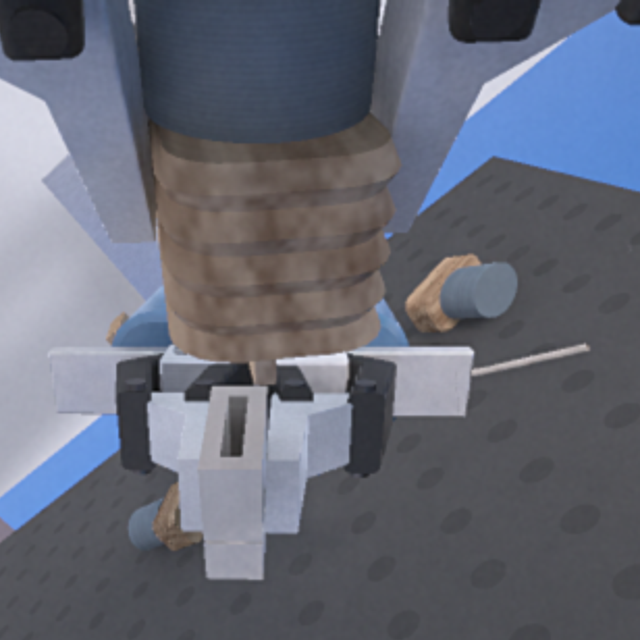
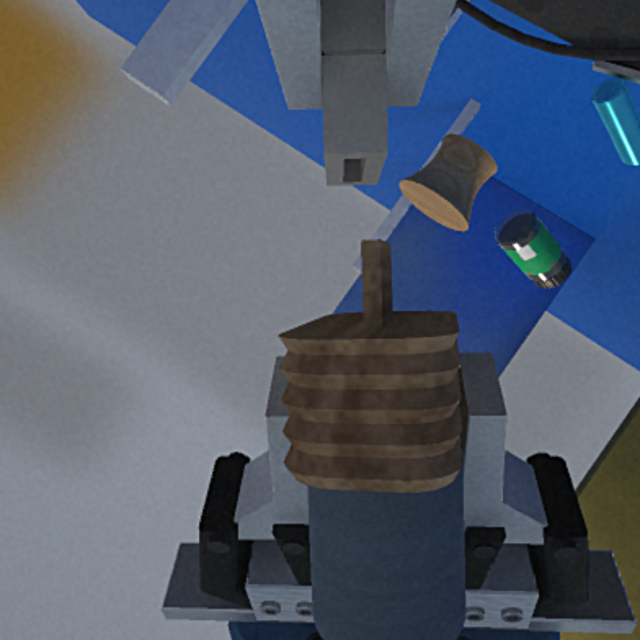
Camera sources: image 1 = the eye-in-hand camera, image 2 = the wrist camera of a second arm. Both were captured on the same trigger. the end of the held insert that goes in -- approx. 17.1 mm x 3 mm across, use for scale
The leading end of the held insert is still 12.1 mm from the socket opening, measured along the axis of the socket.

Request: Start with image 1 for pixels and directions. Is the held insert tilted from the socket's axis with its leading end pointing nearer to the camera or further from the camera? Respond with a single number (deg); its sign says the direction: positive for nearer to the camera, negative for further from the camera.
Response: -2.9
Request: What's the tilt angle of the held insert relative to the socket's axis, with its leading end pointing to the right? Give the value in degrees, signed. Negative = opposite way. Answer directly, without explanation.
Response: -0.6
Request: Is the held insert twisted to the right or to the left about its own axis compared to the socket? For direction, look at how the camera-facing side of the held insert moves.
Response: Right
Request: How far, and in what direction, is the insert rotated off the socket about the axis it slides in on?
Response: 11.0 degrees counterclockwise
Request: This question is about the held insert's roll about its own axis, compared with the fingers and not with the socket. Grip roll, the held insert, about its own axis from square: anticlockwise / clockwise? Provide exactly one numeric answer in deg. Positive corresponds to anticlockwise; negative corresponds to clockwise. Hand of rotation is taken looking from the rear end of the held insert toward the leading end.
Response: 6.4
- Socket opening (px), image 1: (234, 424)
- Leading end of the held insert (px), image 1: (256, 355)
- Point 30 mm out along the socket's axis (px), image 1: (227, 238)
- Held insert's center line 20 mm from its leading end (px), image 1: (256, 222)
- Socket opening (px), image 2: (353, 171)
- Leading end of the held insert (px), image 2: (376, 241)
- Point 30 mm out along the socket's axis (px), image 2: (357, 348)
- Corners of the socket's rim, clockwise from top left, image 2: (344, 158), (366, 158), (361, 181), (342, 182)
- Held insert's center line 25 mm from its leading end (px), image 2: (381, 389)
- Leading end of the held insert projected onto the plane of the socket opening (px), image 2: (375, 169)
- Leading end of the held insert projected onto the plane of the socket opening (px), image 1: (257, 422)
